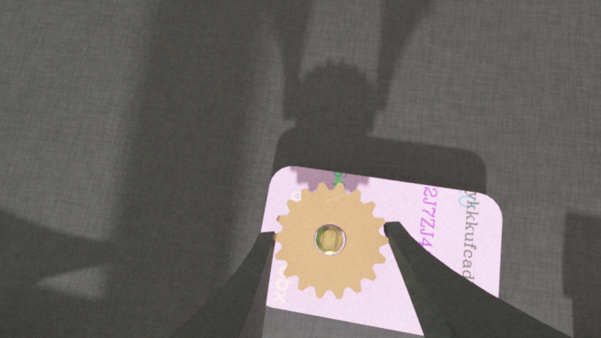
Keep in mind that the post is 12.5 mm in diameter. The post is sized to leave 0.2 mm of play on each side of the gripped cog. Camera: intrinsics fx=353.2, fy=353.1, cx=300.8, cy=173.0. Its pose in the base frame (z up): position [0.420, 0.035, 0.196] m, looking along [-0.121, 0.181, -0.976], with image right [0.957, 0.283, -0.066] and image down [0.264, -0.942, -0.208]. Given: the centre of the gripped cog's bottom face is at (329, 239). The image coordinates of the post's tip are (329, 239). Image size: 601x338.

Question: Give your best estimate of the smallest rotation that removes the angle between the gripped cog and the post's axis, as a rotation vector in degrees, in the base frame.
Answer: [0, 0, 0]
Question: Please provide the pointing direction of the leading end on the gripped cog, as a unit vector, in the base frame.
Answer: [0.00, 0.00, -1.00]
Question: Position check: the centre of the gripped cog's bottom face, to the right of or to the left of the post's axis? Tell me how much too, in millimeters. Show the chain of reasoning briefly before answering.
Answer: Leading end at (329, 239), post at (329, 239)
Gap along the axis ≈ 8.5 mm
Pushed straight on, it lands at (329, 239)
Its miss has a component of 0.0 px to the right
Scale that way ≈ 2.26 px/mm
Offset = 0.0 / 2.26 = 0.0 mm
So: 0.0 mm
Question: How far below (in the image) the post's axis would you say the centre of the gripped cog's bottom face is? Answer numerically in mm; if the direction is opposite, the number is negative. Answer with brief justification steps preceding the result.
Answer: Leading end at (329, 239), post at (329, 239)
Gap along the axis ≈ 8.5 mm
Pushed straight on, it lands at (329, 239)
Its miss has a component of 0.0 px toward the top of the picture
Scale that way ≈ 2.29 px/mm
Offset = 0.0 / 2.29 = 0.0 mm
So: 0.0
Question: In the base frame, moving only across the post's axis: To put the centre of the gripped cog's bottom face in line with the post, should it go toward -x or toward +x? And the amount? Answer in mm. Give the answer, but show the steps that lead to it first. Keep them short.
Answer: Move to the right ≈ 0.0 mm, along [0.96, 0.28, 0.00]
Move toward the bottom of the picture ≈ 0.0 mm, along [0.28, -0.96, 0.00]
x: 0.0 × 0.96 + 0.0 × 0.28 = 0.0 mm
So: 0.0 mm
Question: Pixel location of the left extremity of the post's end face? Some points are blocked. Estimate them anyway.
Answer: (320, 239)
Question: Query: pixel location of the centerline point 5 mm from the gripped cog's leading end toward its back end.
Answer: (329, 239)
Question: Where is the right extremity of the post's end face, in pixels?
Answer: (339, 239)
